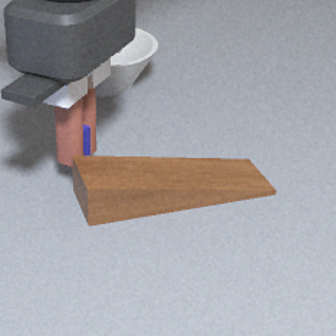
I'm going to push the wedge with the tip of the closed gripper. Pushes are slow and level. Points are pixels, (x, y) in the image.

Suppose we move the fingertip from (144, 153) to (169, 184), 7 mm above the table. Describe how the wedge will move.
It slides, and turns clockwise by about 30° (seen from above).
